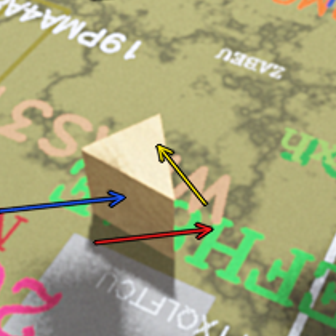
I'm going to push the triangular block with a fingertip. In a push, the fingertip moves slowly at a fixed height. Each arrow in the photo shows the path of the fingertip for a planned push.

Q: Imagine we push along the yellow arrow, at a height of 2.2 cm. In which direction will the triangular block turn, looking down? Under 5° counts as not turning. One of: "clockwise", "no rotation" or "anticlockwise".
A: anticlockwise
